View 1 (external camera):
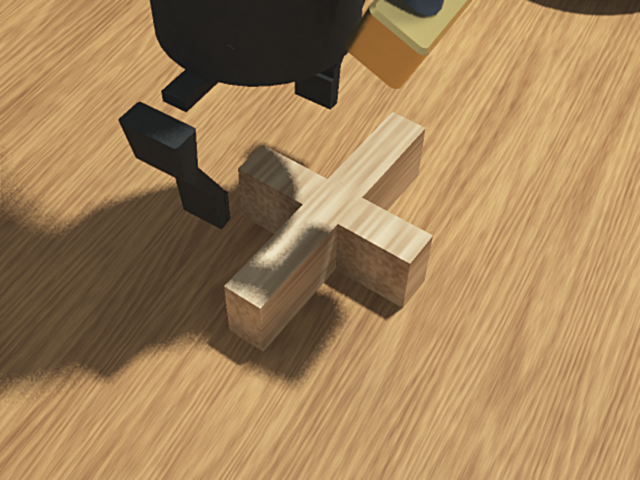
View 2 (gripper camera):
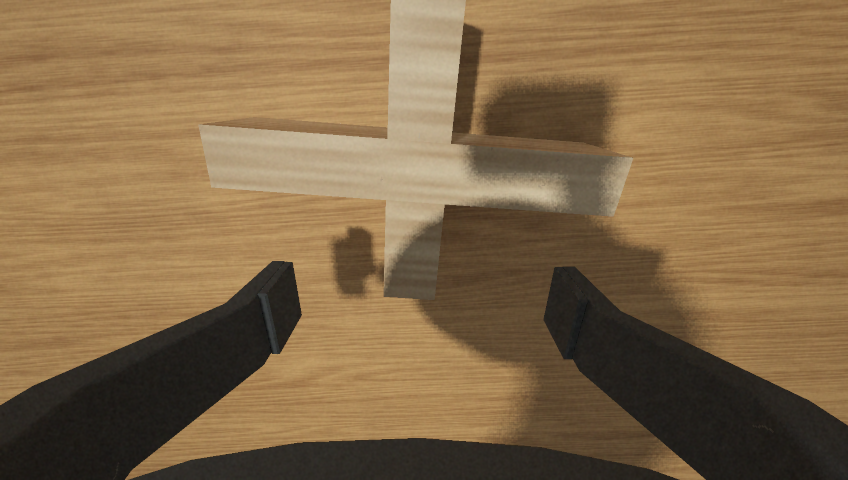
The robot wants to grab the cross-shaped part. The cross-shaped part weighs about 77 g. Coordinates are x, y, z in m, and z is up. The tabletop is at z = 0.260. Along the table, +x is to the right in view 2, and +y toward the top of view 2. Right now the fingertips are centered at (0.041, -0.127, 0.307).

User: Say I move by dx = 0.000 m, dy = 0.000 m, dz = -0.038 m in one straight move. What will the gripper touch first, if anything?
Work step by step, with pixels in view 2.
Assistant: Path of the gripper's tip: (423, 291) to (424, 241)
Height above the table: 0.047 m to 0.009 m
Nothing is in the way.
Answer: Nothing
